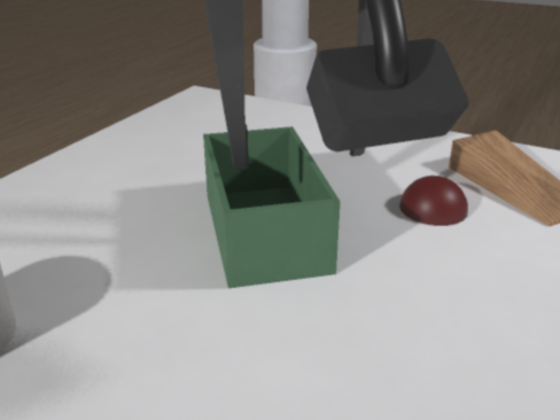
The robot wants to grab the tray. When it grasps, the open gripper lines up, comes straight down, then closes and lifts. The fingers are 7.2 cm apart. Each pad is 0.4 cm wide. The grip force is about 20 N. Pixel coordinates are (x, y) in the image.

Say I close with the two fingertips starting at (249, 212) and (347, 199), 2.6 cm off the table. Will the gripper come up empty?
No
